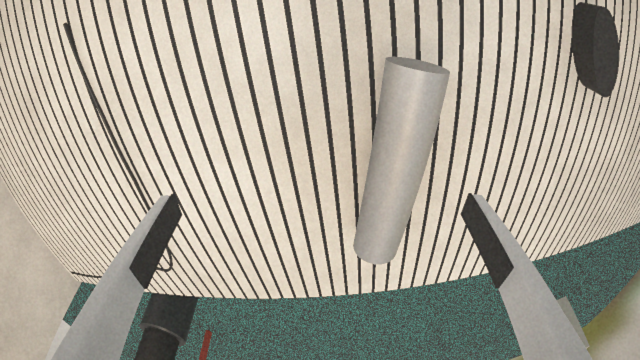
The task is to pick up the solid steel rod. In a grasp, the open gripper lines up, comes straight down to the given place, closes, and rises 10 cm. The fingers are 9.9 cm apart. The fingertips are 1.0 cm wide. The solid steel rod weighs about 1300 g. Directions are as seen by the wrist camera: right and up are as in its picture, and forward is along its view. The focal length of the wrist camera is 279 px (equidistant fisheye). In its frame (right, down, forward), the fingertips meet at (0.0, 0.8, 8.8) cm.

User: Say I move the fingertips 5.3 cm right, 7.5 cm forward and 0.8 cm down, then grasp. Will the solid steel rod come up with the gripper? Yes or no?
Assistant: No

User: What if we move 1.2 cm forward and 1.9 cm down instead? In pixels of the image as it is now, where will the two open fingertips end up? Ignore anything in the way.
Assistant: (195, 250) and (447, 249)

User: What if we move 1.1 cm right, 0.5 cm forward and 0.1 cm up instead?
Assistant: (212, 199) and (482, 197)
